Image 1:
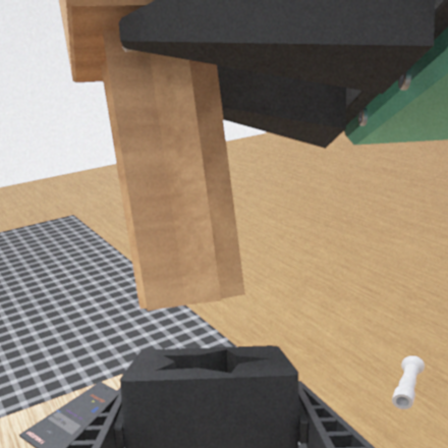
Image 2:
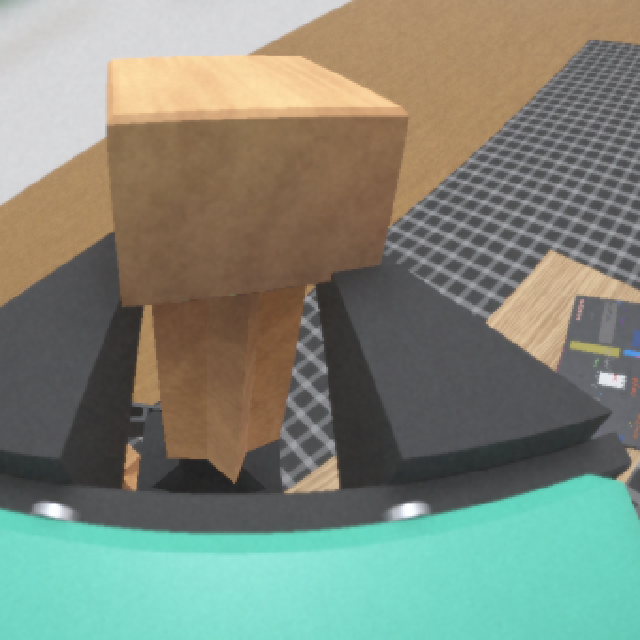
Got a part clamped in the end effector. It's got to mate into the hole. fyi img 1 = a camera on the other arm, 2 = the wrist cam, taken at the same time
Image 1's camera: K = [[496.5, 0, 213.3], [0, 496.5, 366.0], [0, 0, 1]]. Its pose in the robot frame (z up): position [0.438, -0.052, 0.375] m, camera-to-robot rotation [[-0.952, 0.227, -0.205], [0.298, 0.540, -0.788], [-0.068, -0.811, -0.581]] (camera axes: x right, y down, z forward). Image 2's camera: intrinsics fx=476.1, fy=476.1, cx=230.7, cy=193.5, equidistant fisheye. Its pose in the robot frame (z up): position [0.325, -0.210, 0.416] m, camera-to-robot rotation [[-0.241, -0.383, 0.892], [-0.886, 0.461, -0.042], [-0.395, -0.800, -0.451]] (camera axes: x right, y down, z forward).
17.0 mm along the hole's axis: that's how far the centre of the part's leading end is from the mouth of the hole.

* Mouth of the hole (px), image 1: x=209, y=360
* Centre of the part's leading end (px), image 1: x=190, y=302
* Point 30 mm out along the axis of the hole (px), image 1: x=205, y=257
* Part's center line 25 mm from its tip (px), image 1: x=177, y=216
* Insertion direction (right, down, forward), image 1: [0.03, 0.98, 0.21]
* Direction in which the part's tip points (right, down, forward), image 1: [0.14, 0.97, 0.18]
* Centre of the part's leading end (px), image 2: x=220, y=434
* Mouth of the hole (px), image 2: x=209, y=473
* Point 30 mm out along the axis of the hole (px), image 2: x=205, y=427
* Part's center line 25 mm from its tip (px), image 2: x=222, y=379
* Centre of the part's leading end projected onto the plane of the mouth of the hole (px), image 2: x=221, y=459
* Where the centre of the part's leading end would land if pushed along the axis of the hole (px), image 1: x=192, y=358

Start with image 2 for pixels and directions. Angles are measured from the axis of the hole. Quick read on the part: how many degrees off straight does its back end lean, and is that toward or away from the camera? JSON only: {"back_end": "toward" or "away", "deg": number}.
{"back_end": "away", "deg": 6}

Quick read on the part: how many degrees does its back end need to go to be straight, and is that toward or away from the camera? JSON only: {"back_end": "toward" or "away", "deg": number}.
{"back_end": "toward", "deg": 6}

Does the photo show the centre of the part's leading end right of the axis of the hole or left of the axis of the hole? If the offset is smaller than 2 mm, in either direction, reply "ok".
Right

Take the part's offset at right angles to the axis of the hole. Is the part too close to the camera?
No.

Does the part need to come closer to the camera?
Yes.

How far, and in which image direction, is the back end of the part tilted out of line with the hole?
2° to the right

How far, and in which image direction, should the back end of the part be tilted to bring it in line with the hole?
2° to the left

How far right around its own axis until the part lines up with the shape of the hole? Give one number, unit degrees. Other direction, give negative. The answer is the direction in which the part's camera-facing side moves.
-14

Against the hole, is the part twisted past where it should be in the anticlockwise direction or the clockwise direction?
anticlockwise

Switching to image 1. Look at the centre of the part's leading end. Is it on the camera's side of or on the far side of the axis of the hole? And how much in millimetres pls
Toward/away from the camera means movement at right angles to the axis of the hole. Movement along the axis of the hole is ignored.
4 mm to the far side

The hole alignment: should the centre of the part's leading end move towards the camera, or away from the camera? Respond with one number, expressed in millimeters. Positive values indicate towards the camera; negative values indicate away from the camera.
4
